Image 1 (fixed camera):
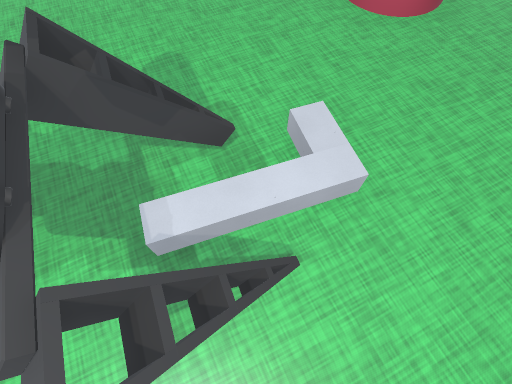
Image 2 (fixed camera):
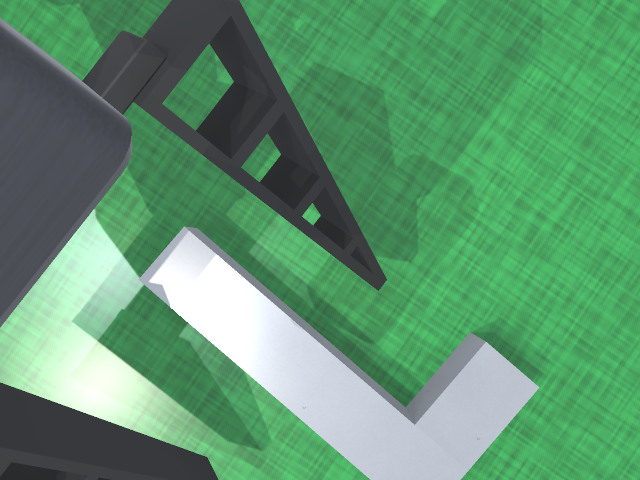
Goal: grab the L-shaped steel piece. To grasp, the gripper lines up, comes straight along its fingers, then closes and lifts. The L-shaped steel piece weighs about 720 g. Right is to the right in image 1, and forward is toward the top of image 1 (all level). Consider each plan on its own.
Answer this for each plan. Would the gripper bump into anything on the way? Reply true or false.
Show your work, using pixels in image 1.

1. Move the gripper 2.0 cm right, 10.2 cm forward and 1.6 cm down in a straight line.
Path of the gripper's tip: (253, 193) to (280, 88)
Height above the table: 2.3 cm to 0.7 cm
After 4.0 cm, a finger hits the L-shaped steel piece at (300, 195).
Answer: true

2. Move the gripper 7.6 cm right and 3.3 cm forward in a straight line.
Path of the gripper's tip: (253, 193) to (375, 147)
Height above the table: 2.3 cm to 2.3 cm
After 5.0 cm, a finger hits the L-shaped steel piece at (294, 118).
Answer: true
